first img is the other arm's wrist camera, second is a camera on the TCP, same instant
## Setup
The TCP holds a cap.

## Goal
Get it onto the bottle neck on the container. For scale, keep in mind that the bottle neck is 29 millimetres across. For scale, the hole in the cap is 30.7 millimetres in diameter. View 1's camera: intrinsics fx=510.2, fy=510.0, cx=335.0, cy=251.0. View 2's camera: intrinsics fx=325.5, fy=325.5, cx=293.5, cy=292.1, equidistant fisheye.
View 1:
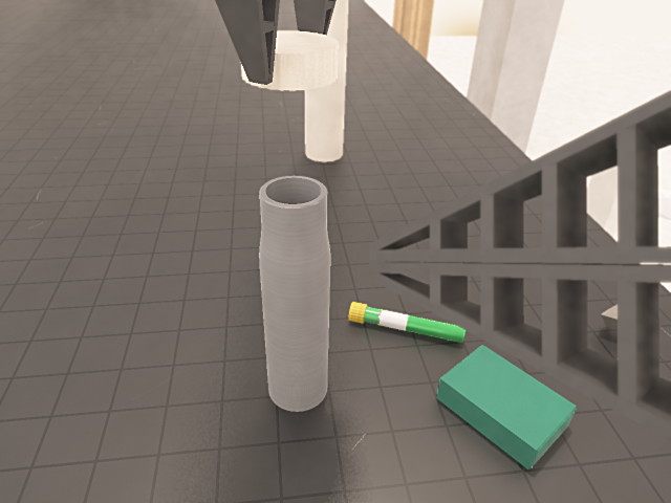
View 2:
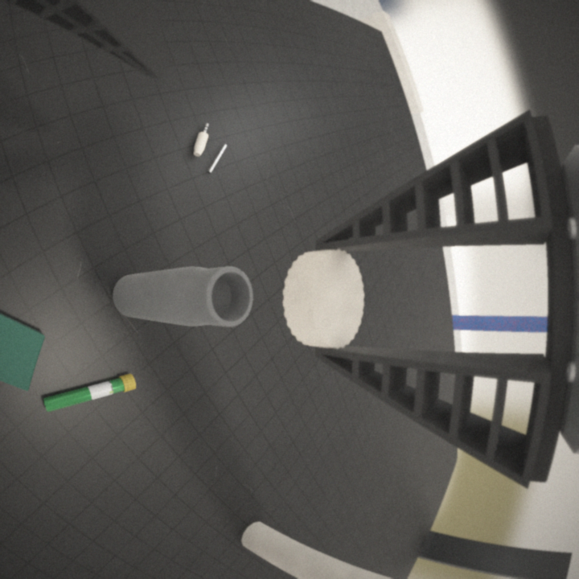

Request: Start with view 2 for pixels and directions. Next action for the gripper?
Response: It's lined up and straight, so slide it straight on.
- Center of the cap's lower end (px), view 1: (290, 75)
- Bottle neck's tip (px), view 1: (293, 190)
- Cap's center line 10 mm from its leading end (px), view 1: (289, 47)
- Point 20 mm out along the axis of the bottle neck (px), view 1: (292, 146)
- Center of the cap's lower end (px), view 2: (314, 298)
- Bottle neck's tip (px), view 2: (231, 296)
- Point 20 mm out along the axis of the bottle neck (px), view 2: (260, 297)
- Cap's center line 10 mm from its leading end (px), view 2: (336, 298)
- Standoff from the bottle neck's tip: 48 mm
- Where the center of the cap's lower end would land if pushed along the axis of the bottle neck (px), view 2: (232, 297)
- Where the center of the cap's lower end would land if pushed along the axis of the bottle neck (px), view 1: (292, 189)
